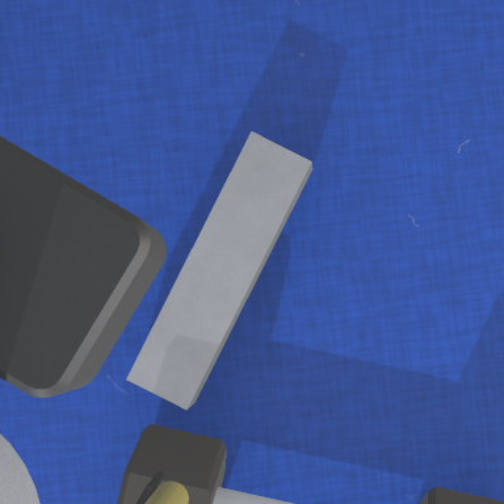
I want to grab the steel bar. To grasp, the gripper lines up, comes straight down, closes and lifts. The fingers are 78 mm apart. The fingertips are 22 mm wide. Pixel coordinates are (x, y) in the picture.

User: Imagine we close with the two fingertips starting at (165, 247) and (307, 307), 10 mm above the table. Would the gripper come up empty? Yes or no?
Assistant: No
